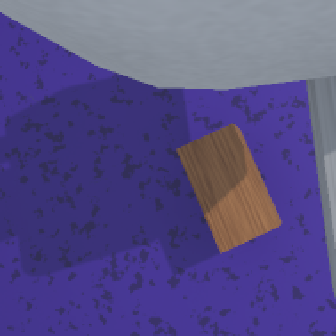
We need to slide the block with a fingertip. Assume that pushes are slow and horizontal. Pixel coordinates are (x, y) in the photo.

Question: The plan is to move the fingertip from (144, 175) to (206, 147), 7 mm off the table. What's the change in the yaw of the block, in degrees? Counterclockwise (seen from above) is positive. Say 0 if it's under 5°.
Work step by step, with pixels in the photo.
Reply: In the photo, it goes mostly right.
The center of mass is at (231, 187).
The push's line passes above the center of mass.
Pushing right, above the center of mass, turns it clockwise.
Answer: -27
